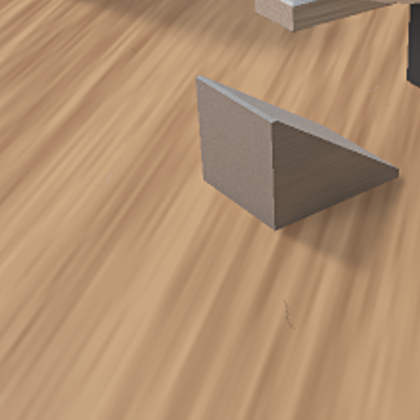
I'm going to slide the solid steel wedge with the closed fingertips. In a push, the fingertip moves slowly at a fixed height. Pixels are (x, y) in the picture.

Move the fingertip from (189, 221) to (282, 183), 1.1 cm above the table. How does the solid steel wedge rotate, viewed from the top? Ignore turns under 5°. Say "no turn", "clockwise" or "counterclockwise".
counterclockwise
